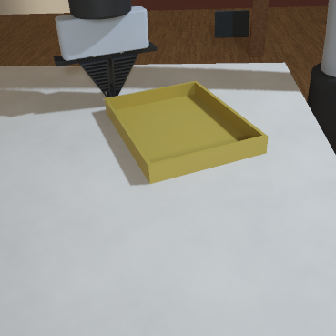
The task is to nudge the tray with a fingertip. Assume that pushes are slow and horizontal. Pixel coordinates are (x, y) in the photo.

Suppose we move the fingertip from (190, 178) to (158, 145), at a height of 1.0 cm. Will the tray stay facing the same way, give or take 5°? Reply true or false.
false
